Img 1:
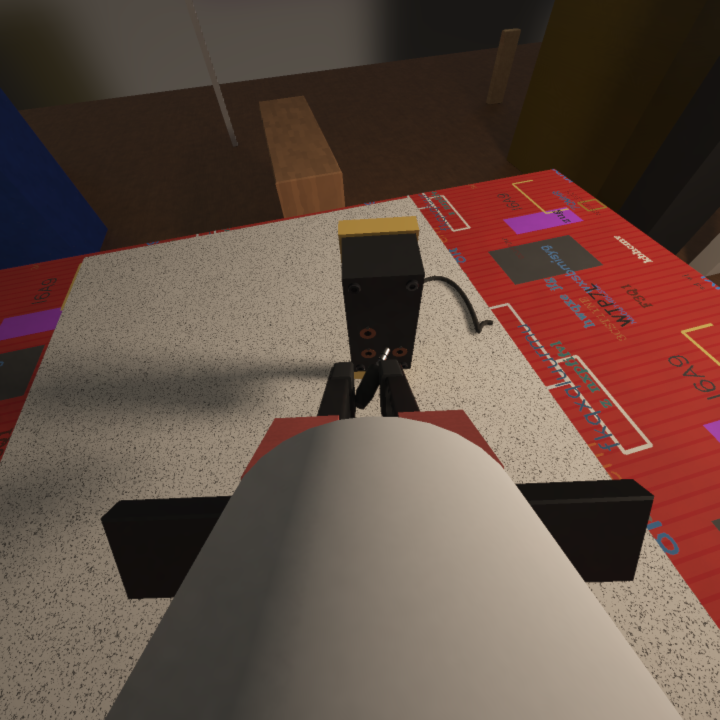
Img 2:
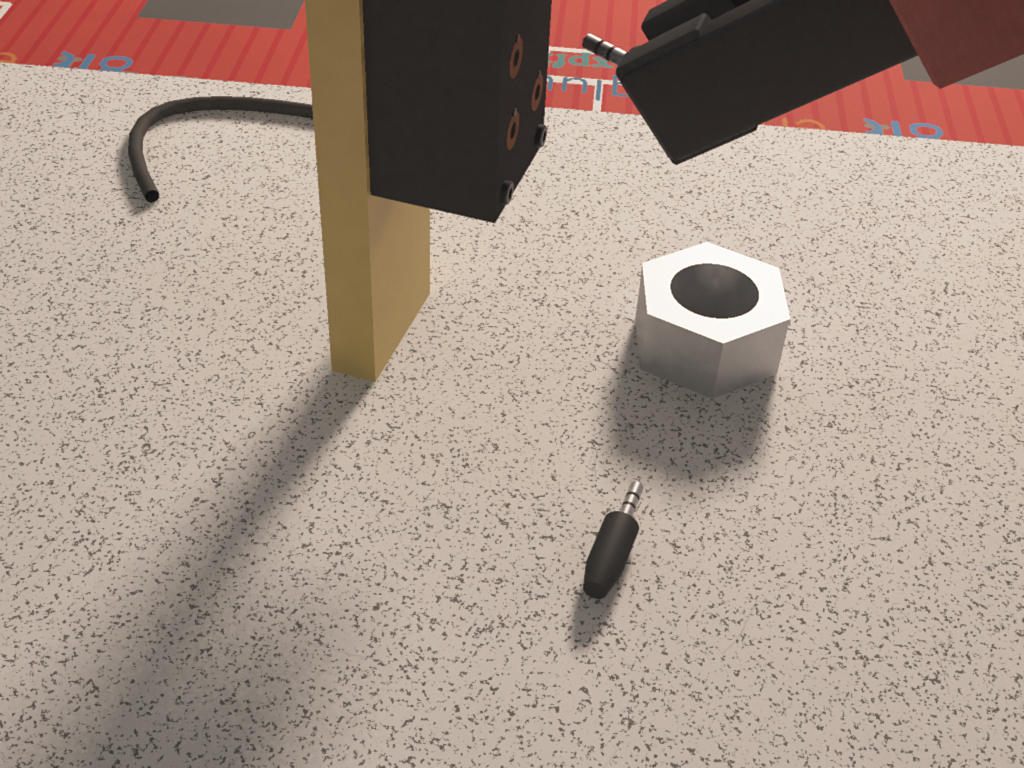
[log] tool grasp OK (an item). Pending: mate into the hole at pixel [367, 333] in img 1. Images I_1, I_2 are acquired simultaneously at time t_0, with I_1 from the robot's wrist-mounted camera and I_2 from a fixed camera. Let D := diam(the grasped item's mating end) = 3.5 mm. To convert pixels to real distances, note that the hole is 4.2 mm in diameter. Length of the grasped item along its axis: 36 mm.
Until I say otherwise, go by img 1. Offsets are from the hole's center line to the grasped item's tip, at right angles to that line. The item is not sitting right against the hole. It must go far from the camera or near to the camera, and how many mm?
Far from the camera, by 1.9 mm.
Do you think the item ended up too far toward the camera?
Yes
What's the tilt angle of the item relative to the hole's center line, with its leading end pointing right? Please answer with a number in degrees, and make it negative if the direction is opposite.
26
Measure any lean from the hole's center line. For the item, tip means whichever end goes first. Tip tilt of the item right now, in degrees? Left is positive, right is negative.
-26°
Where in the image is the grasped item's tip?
(387, 349)
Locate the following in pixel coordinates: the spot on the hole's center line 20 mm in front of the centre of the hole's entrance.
(369, 363)
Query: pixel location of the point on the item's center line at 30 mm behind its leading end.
(363, 395)
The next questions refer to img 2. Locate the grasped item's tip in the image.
(585, 40)
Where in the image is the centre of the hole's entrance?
(516, 58)
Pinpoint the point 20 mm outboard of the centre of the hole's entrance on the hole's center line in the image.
(601, 75)
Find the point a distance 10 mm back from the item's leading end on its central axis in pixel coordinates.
(618, 57)
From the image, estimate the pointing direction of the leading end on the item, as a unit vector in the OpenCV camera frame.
[-0.71, -0.51, 0.49]
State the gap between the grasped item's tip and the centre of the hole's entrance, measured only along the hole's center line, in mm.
13.3 mm
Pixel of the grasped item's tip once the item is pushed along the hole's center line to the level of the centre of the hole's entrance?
(529, 29)
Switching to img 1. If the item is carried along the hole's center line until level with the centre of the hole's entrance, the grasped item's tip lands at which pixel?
(385, 329)
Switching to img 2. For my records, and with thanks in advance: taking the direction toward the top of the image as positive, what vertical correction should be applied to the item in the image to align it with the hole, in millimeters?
-6.7 mm
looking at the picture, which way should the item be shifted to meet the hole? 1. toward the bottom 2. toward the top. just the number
1
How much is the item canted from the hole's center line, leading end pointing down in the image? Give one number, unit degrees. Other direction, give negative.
-13
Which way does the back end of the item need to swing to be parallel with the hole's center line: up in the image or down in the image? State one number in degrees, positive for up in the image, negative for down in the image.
13
